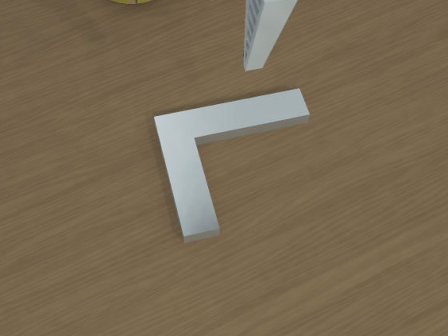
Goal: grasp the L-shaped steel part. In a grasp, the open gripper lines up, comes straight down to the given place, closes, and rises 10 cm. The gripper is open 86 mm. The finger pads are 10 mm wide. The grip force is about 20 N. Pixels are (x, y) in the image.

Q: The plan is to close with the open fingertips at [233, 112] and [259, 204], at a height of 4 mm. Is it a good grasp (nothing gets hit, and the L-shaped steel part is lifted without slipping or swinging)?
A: No.
